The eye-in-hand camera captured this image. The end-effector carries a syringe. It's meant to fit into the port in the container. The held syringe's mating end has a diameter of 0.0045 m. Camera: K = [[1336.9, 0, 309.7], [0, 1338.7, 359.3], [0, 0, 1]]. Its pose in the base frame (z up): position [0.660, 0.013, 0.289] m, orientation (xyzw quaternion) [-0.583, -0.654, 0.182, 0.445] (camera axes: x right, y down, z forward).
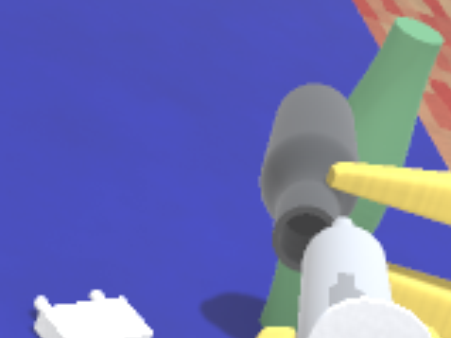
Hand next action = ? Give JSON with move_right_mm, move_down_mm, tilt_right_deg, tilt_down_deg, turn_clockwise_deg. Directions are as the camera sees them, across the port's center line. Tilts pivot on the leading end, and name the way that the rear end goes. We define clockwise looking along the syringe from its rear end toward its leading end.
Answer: {"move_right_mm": -5.8, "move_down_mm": 2.6, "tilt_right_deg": 0, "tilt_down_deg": 0, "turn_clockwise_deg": 0}

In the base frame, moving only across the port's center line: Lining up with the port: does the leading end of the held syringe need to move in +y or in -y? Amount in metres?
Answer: -y, 0.0045 m

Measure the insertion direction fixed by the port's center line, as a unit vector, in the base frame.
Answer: [-0.94, 0.20, -0.27]

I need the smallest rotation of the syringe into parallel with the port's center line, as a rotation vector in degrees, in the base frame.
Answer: [0, 0, 0]

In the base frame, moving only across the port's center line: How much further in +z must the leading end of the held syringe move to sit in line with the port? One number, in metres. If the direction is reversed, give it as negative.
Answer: -0.0044
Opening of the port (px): (306, 239)
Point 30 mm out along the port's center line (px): (302, 289)
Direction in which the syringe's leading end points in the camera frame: [0.01, -0.31, 0.95]

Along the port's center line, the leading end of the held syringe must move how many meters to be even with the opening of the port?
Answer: Hard to tell from nearly end-on: roughly 0.0000 to 0.0090 m. A side view would help.
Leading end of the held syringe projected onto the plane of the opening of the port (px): (342, 223)
